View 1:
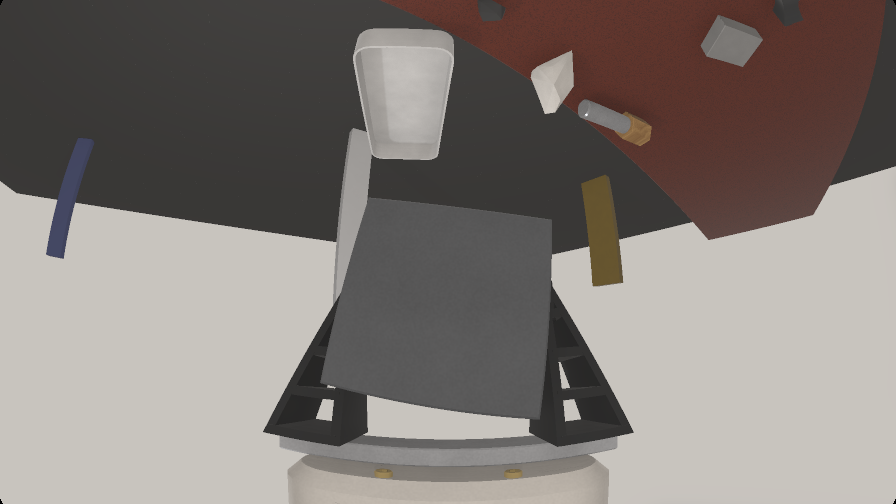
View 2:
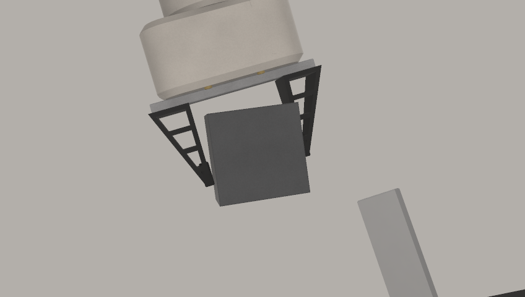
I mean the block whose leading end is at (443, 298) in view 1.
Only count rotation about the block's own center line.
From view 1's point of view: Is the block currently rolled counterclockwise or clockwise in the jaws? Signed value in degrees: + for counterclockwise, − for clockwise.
-9
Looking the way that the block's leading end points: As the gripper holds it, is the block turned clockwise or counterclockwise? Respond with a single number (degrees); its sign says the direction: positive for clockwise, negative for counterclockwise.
-9
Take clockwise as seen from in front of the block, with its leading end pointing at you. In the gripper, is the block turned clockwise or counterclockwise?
clockwise
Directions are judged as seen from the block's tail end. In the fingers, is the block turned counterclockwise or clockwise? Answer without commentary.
counterclockwise
